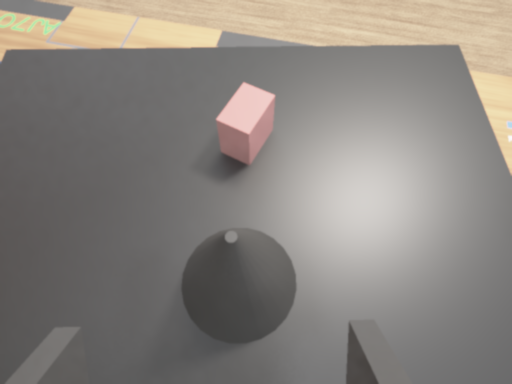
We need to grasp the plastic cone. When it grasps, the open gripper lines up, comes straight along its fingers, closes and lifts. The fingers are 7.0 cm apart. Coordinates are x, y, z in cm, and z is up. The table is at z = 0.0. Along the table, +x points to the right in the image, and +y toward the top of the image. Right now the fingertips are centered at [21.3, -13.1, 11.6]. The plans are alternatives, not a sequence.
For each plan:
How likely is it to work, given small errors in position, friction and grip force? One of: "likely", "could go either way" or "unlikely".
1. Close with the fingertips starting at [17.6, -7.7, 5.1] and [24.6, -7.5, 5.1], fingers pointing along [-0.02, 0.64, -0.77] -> likely
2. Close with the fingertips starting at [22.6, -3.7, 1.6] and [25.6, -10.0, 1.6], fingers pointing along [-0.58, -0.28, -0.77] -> unlikely
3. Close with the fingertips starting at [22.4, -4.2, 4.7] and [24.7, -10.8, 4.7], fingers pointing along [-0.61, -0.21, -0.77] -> unlikely
